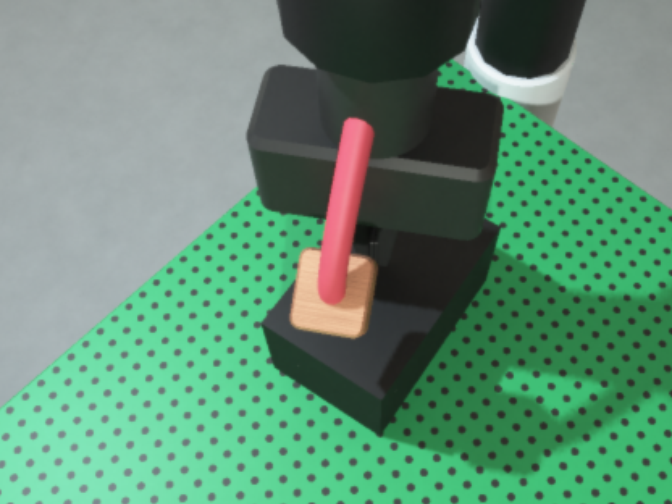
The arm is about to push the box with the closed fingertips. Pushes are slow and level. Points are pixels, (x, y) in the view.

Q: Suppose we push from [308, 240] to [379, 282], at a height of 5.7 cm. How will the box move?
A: It slides along with almost no turn.
